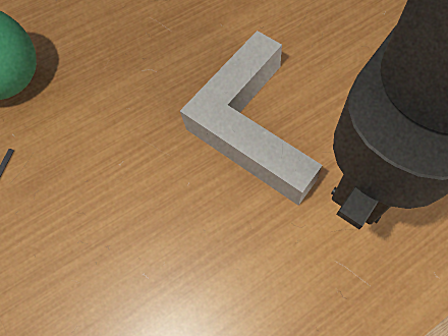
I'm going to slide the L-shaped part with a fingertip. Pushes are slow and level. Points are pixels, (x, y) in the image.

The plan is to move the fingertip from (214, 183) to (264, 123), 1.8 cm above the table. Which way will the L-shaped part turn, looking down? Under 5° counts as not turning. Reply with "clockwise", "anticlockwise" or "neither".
anticlockwise
